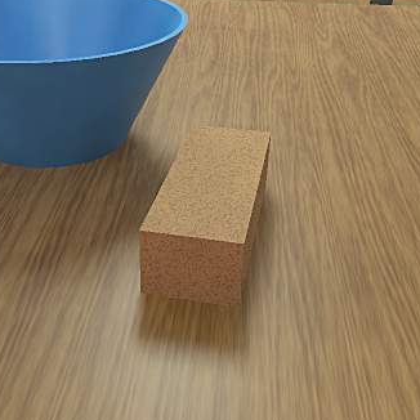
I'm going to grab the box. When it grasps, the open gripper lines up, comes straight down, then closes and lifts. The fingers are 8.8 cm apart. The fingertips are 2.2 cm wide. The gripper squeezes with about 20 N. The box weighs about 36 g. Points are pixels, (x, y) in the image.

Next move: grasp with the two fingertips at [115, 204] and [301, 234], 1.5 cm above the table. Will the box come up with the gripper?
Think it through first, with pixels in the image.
Way in: clear.
The fingers overlap it by 1.7 cm from their tips.
Width at the pads: 4.2 cm
Once gripped, the pads press on it head-on.
Weight: about 36 g
Center of mass: [212, 204], 1.3 cm horizontally from the middle of where it's gripped
The pads can hold that.
Answer: Yes
